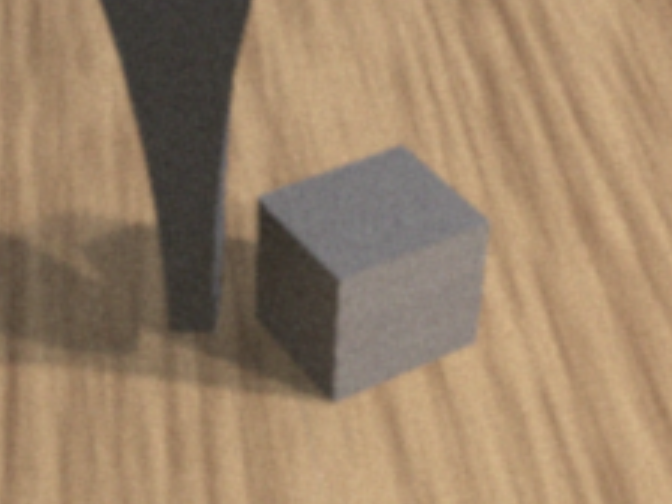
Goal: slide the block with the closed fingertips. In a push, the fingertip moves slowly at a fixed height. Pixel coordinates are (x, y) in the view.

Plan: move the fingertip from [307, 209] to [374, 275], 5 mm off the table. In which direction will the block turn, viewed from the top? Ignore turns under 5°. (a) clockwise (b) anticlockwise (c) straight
a
